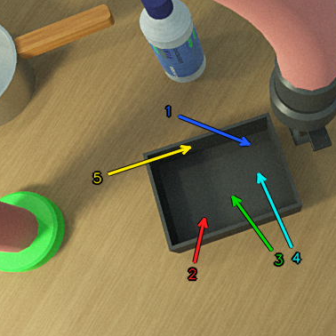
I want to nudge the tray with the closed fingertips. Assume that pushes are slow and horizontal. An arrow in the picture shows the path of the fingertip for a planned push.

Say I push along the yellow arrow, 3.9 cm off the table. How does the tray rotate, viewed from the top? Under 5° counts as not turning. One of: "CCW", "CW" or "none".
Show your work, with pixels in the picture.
The push goes from [109, 174] to [189, 147].
In the picture, it goes mostly right.
The center of mass is at [224, 184]. Projected to the push's height, it's at [221, 180].
The push's line passes above the center of mass.
Pushing right, above the center of mass, turns it clockwise.
Answer: CW
